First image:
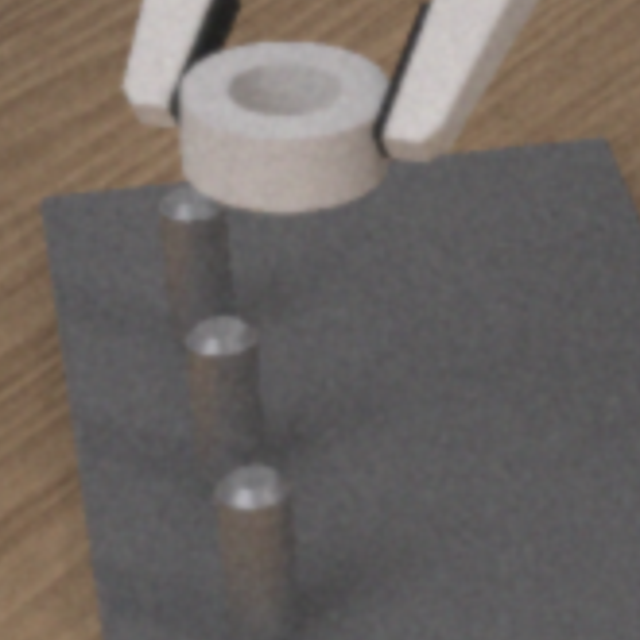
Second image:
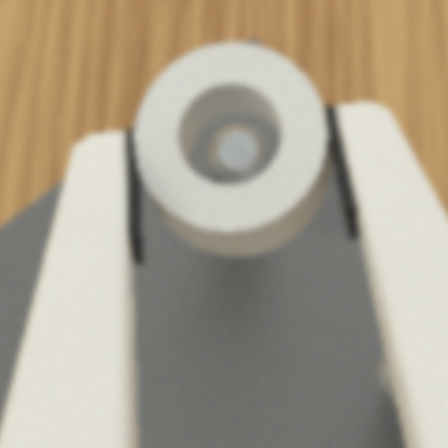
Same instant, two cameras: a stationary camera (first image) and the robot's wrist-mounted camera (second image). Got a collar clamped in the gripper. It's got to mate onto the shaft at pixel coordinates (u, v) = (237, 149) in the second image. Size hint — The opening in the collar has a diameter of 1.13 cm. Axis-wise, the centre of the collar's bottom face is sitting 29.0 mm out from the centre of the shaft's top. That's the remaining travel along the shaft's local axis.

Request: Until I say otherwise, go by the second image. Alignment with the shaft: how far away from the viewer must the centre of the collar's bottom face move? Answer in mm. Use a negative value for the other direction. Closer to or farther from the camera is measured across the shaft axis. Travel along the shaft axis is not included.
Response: 12

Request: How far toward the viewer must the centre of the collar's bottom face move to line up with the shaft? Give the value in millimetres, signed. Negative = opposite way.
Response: -12

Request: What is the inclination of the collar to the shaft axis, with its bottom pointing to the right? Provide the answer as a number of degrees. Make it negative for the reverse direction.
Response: 4
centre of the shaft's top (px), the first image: (252, 477)
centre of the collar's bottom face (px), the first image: (285, 164)
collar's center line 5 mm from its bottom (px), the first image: (285, 118)
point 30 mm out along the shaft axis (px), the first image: (230, 206)
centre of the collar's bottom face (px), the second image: (238, 161)
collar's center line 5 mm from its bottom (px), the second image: (233, 144)
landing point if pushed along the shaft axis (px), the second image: (248, 244)
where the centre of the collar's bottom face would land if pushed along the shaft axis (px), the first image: (303, 422)
